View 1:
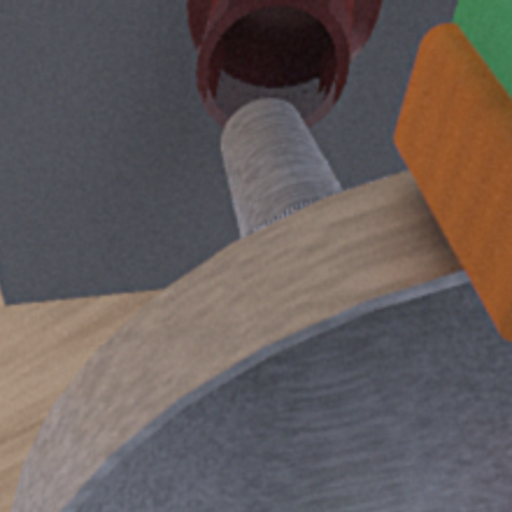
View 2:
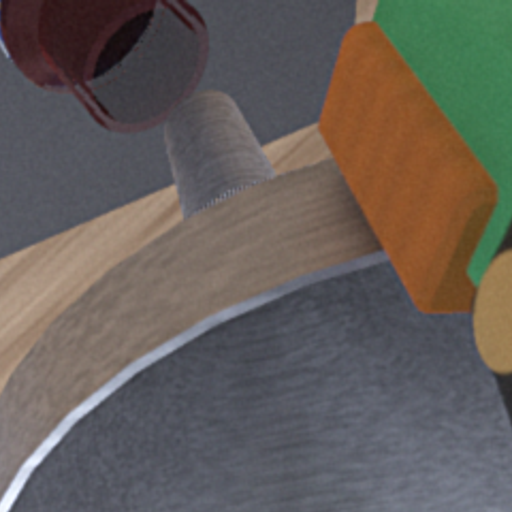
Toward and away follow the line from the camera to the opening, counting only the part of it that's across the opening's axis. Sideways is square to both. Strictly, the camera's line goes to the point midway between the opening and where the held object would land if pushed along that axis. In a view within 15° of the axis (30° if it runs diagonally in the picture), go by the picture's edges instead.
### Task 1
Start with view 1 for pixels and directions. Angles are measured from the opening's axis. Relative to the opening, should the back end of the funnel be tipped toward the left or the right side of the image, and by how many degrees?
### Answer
Toward the left side, 15 degrees
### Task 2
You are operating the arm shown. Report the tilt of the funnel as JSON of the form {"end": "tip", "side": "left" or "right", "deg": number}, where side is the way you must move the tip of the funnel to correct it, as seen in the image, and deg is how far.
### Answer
{"end": "tip", "side": "right", "deg": 15}
